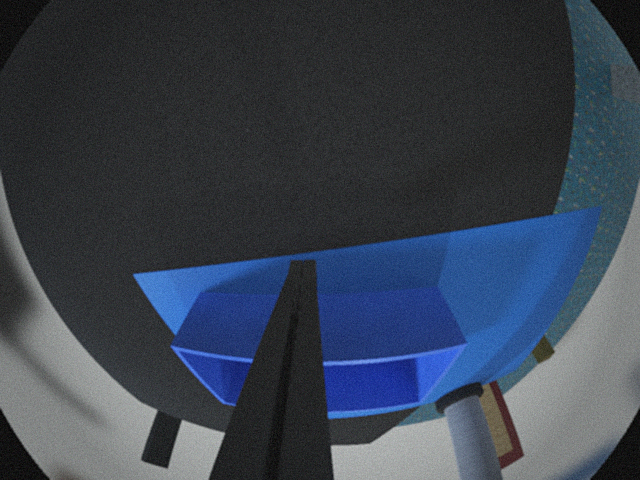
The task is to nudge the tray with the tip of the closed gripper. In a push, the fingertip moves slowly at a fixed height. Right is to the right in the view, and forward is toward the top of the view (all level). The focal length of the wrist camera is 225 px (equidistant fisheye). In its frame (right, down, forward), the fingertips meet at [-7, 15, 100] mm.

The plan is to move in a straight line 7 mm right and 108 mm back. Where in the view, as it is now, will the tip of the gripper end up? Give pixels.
[319, 380]

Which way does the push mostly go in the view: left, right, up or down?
down

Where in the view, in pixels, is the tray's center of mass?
[318, 355]

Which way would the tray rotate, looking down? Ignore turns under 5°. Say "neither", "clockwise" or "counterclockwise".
neither

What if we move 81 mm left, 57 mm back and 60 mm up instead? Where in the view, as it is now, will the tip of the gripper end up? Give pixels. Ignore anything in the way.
[158, 408]

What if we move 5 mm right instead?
[314, 273]
